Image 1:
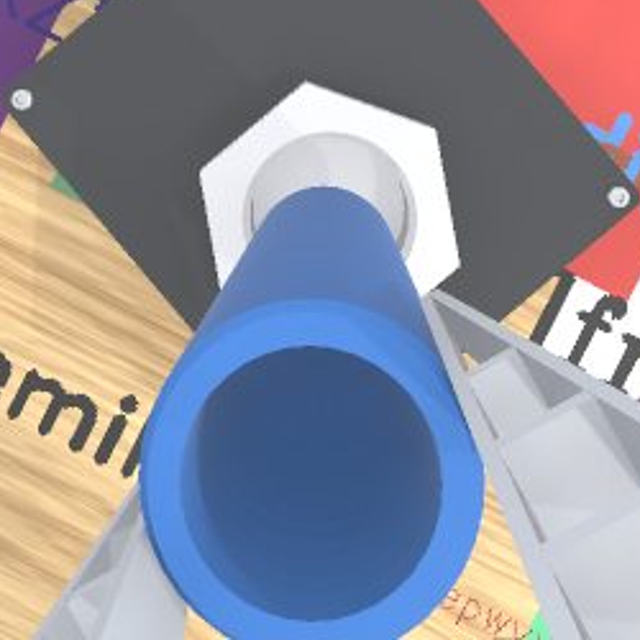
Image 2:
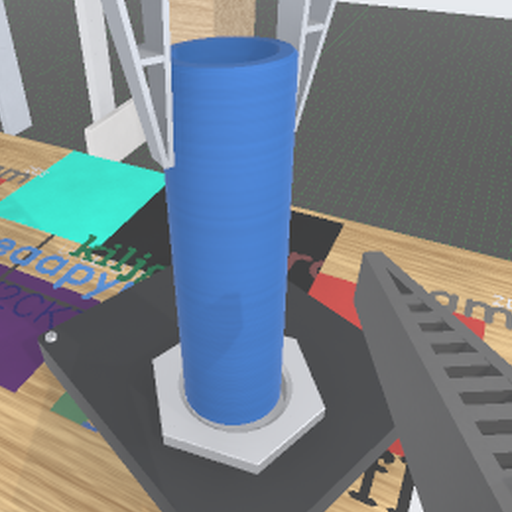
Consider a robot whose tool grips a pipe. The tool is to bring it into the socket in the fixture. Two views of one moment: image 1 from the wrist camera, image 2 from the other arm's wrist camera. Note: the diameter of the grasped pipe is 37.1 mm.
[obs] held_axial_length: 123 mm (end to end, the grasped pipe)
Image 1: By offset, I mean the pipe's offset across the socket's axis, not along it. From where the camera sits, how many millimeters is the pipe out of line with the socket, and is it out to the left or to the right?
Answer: 1.6 mm, to the left

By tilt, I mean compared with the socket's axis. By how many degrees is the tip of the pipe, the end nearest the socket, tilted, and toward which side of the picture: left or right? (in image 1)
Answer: 1.9° to the right

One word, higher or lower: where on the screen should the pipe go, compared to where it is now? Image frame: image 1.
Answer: higher

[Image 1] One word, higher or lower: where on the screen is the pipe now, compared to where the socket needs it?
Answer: lower

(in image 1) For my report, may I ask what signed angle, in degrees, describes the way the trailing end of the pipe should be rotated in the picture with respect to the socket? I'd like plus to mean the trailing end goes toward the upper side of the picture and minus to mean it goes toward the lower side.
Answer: -5.4°
